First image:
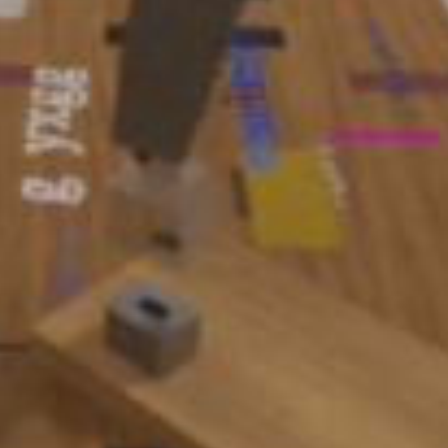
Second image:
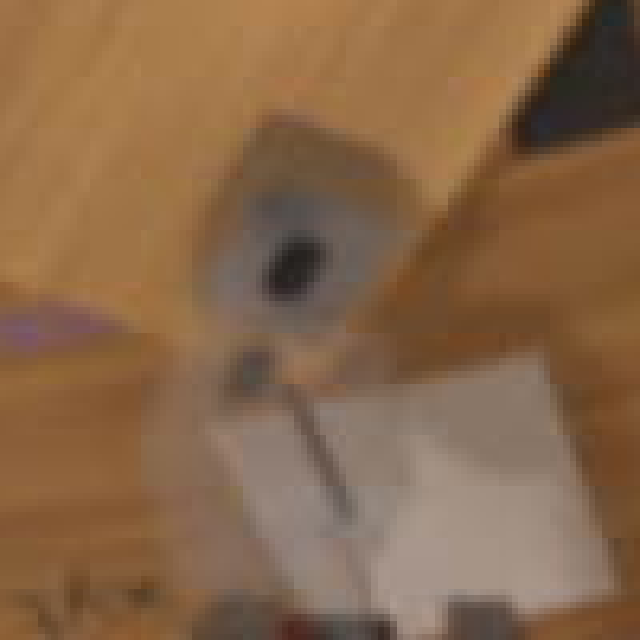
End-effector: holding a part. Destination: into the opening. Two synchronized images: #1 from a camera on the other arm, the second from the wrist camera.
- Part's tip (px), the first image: (170, 264)
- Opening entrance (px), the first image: (152, 307)
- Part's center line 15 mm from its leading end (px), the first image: (162, 206)
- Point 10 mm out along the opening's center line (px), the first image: (155, 265)
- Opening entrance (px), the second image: (294, 269)
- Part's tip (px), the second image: (235, 311)
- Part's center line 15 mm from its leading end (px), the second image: (275, 463)
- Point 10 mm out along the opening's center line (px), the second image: (297, 353)
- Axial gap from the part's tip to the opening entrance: 7.2 mm
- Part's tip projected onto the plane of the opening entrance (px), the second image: (236, 252)
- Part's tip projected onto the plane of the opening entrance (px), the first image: (168, 295)

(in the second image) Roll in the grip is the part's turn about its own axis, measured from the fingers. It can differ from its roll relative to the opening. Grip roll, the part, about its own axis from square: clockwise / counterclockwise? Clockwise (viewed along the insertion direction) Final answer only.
Clockwise

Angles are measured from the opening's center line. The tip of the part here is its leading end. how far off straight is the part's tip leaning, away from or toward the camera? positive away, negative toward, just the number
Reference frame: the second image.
-6°

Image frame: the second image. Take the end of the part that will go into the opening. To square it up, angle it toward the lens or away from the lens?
Away from the lens

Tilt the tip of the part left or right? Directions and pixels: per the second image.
Right

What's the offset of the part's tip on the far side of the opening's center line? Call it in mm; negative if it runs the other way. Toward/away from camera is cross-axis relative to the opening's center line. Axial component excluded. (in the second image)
-1.9

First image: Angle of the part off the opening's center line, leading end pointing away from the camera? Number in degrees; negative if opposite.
9

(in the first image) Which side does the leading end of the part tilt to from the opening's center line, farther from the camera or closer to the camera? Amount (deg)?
9° farther
